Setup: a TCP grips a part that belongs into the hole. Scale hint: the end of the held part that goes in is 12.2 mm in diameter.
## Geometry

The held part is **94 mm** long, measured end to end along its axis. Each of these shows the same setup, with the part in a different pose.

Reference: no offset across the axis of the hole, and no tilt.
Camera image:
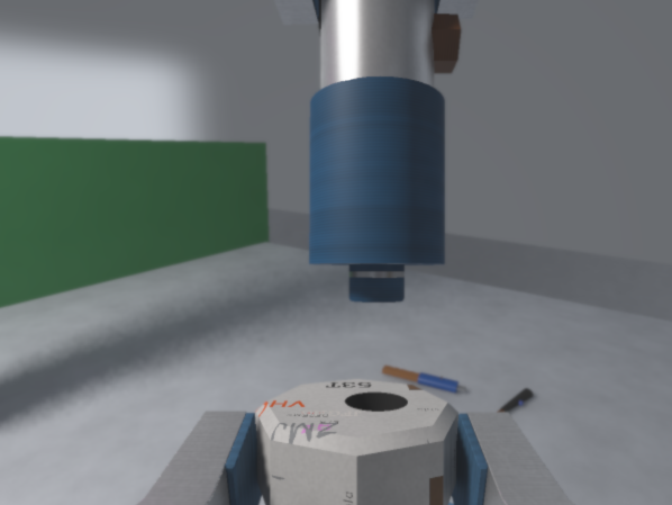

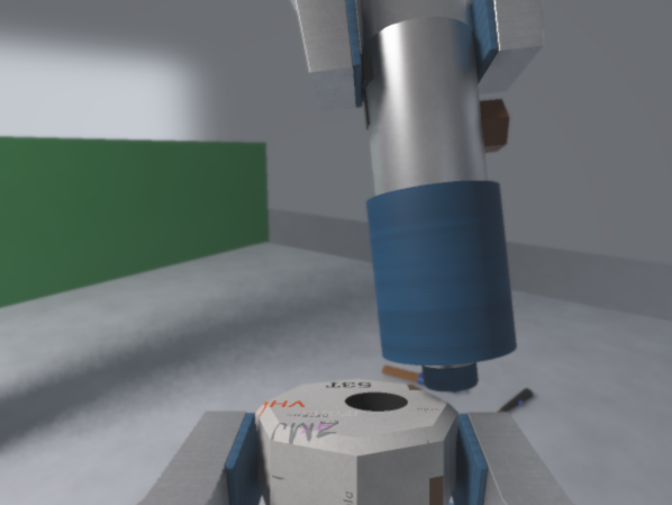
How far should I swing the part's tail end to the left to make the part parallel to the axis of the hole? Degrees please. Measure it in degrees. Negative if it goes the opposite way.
-6
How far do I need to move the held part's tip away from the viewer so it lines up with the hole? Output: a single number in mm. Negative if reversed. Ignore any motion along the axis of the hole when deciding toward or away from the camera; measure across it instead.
-4.8
